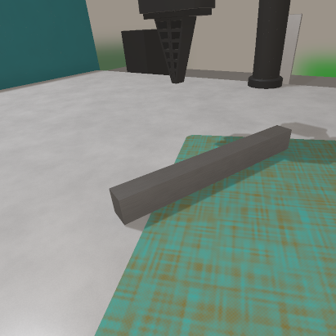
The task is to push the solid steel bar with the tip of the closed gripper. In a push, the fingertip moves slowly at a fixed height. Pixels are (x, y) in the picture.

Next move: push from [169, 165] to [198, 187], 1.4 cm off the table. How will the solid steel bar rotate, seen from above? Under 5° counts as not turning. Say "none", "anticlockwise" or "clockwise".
anticlockwise
